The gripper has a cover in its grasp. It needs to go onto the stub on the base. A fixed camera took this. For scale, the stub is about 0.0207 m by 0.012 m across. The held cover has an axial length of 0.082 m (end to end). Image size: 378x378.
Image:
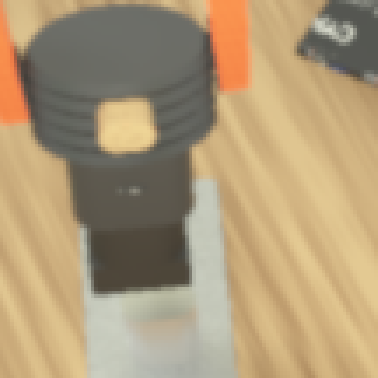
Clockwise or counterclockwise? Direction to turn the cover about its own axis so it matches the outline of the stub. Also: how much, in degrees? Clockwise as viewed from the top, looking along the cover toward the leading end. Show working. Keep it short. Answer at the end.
Across its leading end, its midline runs from (90, 271) to (190, 261)
Matched to the stub, that would run from (90, 270) to (190, 262)
So it's rolled about 2° counterclockwise
So: Clockwise, 2 degrees

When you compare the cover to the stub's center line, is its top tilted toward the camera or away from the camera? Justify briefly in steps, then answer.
If it were straight, the cover would be seen about 35° from end-on
It's seen about 41° from end-on
Its top leans 41 - 35 = 6° away from the camera, so its leading end points toward the camera
So: Away

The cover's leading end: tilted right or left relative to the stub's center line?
Left

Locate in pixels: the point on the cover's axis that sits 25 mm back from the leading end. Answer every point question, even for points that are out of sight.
(133, 203)

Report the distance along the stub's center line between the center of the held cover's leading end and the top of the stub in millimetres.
17.2 mm

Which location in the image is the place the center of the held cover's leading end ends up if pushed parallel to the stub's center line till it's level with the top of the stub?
(147, 301)
